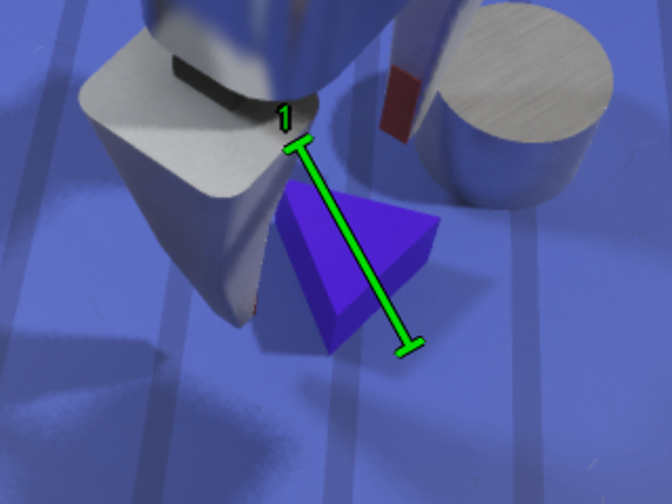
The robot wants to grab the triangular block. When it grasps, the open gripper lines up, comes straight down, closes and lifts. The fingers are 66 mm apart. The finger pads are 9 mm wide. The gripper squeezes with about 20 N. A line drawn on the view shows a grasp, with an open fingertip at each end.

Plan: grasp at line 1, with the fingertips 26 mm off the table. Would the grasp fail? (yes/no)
yes
